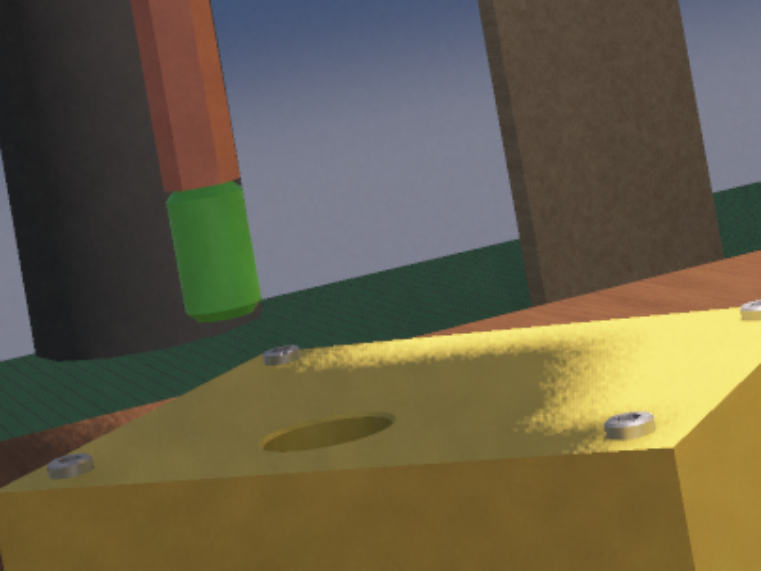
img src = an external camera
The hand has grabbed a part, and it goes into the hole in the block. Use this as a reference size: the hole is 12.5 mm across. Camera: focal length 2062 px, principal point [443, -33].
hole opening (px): [327, 431]
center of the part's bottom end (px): [225, 315]
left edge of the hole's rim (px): [262, 444]
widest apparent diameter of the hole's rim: 132 px
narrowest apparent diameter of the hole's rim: 28 px
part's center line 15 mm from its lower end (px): [198, 160]
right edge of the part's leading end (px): [253, 310]
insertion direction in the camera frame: [0.17, 0.98, 0.00]
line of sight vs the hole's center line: 78°
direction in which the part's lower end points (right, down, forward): [0.17, 0.98, 0.00]
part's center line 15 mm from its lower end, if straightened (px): [198, 160]
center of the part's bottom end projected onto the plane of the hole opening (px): [248, 444]

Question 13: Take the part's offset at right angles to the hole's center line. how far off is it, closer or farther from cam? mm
farther, 1.3 mm
